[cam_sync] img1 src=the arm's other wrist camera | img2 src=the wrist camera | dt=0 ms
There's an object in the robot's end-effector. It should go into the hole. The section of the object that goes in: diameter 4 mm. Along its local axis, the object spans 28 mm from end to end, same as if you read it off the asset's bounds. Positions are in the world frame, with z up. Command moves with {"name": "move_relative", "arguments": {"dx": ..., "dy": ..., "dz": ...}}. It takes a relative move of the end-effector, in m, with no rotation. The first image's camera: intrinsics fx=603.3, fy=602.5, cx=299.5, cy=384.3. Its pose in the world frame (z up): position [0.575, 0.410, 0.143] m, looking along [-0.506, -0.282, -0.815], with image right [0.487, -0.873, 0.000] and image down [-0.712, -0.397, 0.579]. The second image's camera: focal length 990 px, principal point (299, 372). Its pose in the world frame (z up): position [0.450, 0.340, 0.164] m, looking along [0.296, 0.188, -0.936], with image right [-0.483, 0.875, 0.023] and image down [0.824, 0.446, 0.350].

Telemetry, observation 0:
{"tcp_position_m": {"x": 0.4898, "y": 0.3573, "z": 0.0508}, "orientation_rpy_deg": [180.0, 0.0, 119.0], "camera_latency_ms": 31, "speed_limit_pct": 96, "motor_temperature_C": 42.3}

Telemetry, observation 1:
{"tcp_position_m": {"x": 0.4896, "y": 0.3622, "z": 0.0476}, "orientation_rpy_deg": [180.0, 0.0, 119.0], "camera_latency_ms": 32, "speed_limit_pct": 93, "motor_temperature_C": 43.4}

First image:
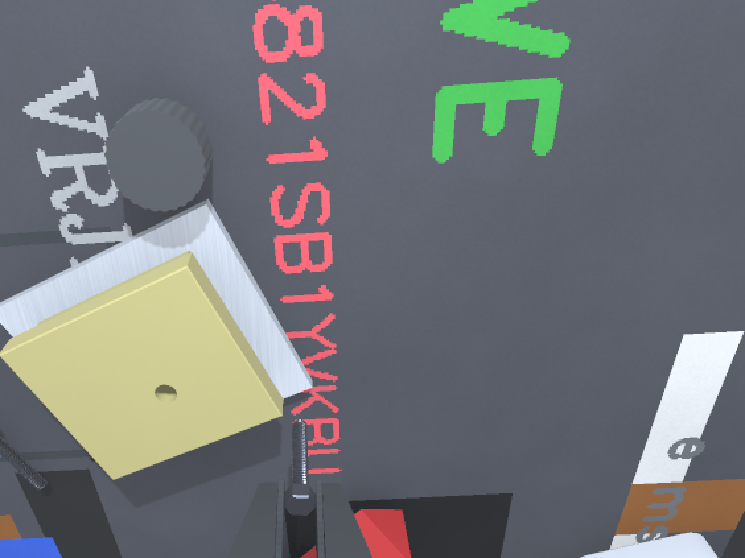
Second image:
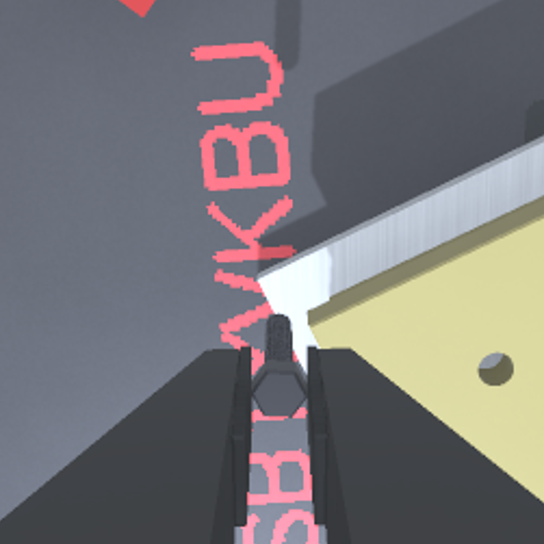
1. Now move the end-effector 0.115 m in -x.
{"name": "move_relative", "arguments": {"dx": -0.1150, "dy": 0.0000, "dz": 0.0000}}
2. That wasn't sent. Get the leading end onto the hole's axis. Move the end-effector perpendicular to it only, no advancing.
{"name": "move_relative", "arguments": {"dx": -0.0091, "dy": 0.0334, "dz": 0.0000}}
